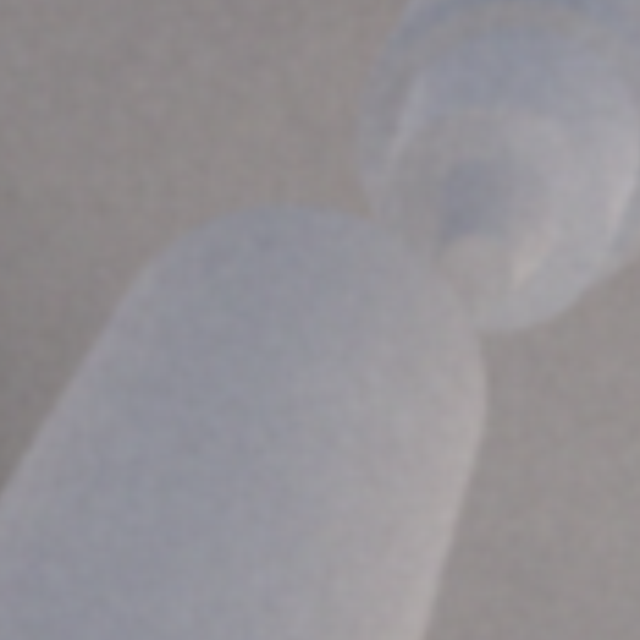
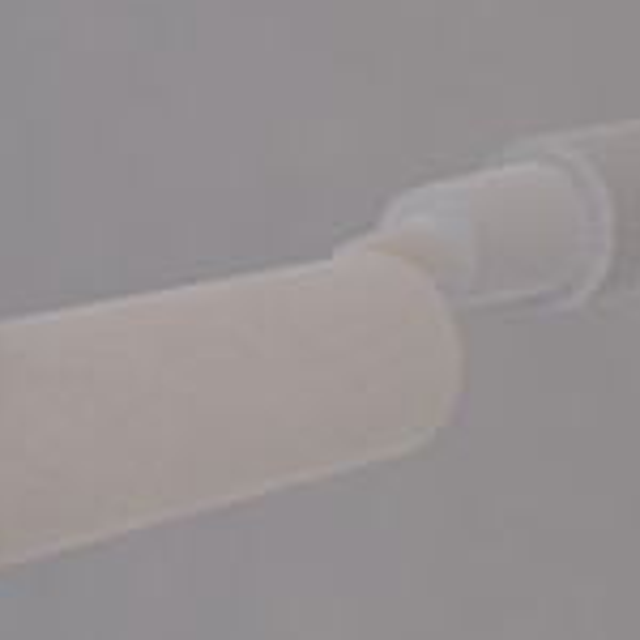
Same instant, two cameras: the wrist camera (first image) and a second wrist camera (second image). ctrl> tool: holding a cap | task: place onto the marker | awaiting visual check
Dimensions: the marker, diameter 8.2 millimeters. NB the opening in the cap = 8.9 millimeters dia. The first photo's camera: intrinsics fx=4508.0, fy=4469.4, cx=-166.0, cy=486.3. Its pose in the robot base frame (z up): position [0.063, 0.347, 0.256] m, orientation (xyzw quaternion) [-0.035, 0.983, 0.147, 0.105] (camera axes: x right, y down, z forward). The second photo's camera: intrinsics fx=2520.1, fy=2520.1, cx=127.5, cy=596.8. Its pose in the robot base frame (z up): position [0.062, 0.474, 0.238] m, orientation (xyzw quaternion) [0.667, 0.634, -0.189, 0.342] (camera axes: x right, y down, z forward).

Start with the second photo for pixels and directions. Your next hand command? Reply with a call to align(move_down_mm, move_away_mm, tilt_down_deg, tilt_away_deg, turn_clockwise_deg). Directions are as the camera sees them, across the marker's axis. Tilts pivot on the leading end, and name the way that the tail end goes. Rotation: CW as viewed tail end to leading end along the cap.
align(-5.4, 2.8, 0, 0, 0)

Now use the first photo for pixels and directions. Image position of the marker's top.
(473, 275)

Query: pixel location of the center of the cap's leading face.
(293, 386)

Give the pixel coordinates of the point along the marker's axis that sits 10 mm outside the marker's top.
(443, 358)

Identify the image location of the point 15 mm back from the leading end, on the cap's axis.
(228, 532)

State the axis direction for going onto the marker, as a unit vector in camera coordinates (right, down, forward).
[0.22, -0.28, 0.94]

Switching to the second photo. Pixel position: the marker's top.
(347, 265)

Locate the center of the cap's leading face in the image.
(381, 353)

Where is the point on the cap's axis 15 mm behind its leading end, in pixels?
(207, 394)

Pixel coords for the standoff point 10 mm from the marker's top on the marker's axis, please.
(234, 287)

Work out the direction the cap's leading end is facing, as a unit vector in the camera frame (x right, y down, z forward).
[0.68, -0.21, 0.70]

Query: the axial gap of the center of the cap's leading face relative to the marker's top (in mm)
2.1 mm

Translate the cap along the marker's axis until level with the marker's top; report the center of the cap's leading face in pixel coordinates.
(403, 348)

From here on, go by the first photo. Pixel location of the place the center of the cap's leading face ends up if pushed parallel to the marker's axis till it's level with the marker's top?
(301, 369)
